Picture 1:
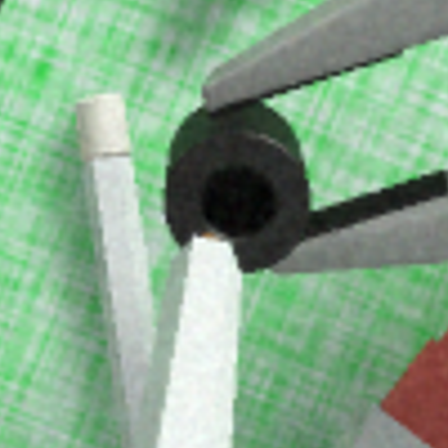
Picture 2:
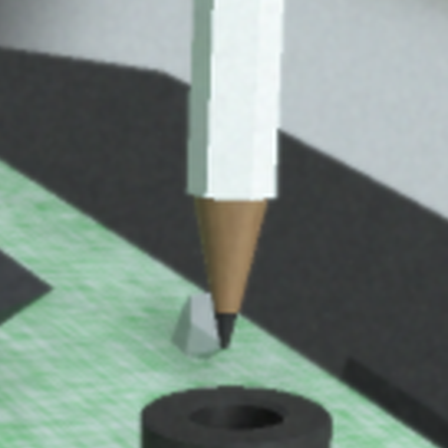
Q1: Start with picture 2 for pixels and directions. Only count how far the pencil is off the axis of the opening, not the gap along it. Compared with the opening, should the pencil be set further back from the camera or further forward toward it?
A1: Further forward

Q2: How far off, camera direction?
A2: 4.9 mm too far from the camera.

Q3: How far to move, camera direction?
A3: 4.9 mm toward the camera.

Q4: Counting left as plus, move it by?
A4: -1.5 mm

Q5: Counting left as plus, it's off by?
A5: 1.5 mm

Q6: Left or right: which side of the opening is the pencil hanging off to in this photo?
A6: left

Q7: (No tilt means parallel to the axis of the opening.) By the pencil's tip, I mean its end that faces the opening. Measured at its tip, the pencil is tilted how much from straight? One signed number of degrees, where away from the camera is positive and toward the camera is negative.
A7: -2°
